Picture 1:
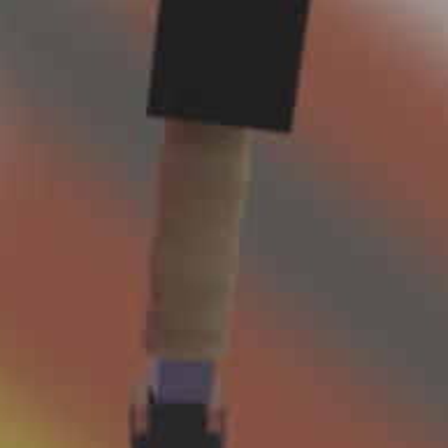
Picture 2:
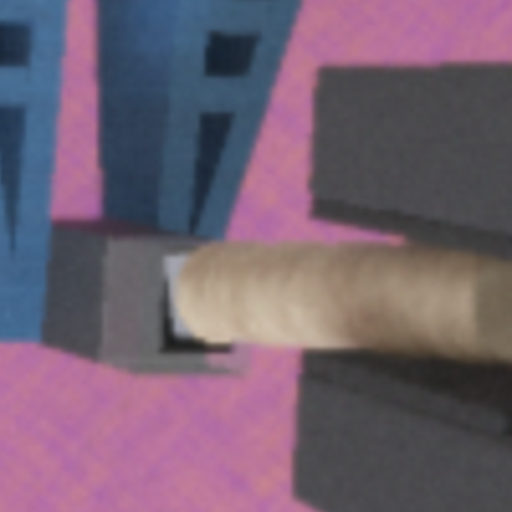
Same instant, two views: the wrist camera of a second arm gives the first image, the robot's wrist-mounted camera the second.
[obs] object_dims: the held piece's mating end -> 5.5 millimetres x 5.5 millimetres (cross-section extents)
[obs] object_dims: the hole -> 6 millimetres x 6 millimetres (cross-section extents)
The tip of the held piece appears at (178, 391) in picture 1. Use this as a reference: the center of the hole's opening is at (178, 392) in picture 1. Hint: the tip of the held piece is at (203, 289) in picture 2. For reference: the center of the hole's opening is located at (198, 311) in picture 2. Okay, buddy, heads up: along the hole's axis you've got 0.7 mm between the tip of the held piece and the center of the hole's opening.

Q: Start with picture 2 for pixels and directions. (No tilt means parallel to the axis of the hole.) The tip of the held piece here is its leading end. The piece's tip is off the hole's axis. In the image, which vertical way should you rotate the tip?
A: Up
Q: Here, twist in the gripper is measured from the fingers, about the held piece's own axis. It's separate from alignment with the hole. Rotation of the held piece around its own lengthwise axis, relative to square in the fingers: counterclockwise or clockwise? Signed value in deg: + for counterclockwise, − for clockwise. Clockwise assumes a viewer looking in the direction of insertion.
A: +9.2
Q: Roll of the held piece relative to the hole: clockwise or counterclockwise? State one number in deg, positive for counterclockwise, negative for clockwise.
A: +8.9
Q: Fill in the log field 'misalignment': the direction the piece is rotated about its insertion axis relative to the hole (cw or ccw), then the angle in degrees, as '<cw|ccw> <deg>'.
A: ccw 8.9
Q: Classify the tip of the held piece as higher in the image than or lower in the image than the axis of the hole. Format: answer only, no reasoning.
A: Higher
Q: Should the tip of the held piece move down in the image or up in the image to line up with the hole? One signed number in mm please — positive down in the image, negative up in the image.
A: +1.6
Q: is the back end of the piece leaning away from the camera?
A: no
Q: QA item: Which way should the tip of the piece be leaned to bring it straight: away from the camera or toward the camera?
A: The tip should be leaned 6.5° toward the camera.
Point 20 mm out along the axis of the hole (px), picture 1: (179, 197)
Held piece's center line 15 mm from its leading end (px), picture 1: (194, 249)
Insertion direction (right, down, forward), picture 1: [-0.01, 0.97, 0.23]
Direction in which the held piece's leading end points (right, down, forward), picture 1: [-0.10, 0.94, 0.32]
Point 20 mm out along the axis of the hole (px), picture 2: (348, 349)
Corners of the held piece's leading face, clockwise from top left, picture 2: (163, 257), (232, 246), (242, 322), (173, 333)
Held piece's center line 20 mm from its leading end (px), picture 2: (330, 294)
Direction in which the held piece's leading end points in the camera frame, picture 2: [-0.33, 0.08, 0.94]
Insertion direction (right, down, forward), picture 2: [-0.41, -0.03, 0.91]
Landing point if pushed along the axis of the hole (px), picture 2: (198, 288)
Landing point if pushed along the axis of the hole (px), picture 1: (178, 397)
